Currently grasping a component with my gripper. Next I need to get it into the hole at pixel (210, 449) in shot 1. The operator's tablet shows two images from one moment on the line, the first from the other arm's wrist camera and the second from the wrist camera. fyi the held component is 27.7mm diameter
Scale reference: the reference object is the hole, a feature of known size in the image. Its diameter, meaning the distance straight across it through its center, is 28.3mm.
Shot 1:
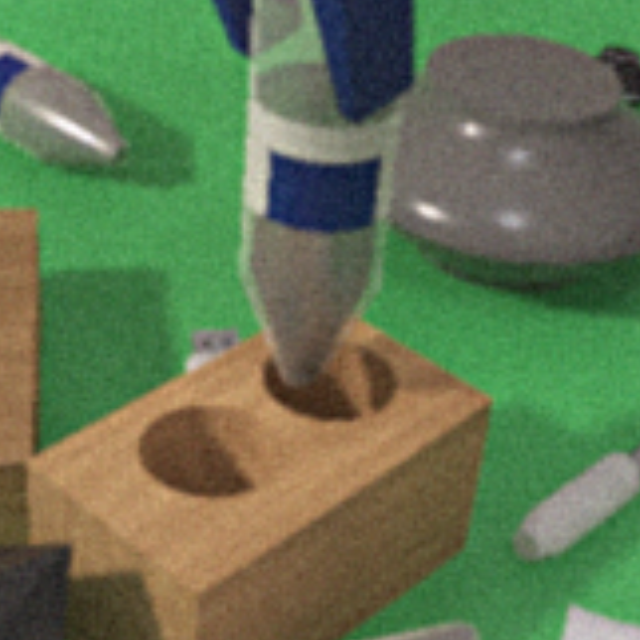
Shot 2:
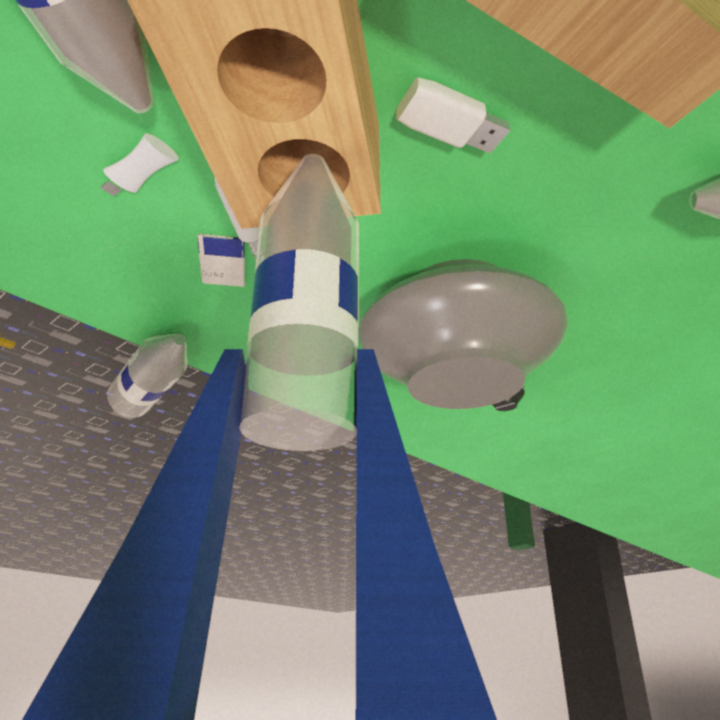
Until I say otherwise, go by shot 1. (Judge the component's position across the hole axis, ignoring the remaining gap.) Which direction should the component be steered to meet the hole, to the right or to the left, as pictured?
It should be steered to the left.
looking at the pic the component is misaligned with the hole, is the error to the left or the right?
to the right
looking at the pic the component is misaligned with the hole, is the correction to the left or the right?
to the left
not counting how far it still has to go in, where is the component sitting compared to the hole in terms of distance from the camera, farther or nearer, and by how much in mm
farther, 24.5 mm
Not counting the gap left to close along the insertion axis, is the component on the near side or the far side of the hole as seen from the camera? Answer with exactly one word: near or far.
far
